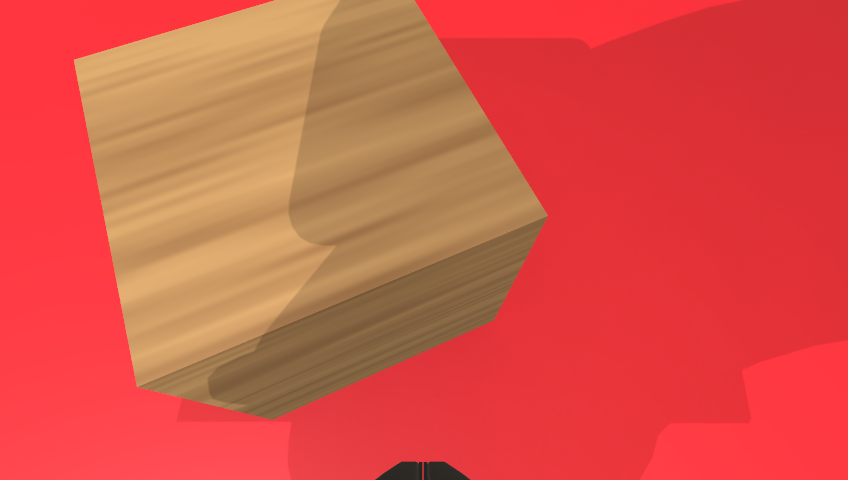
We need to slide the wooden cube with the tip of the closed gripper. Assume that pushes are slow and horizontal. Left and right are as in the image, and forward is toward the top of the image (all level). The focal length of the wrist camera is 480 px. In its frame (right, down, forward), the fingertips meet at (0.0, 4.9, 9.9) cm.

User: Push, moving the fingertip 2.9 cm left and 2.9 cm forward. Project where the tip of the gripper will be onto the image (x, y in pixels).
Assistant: (298, 334)

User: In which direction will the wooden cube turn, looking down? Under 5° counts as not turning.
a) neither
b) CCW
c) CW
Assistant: c

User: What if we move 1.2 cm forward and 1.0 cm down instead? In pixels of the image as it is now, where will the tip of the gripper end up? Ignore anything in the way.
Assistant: (423, 417)

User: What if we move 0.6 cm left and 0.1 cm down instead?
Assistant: (396, 475)
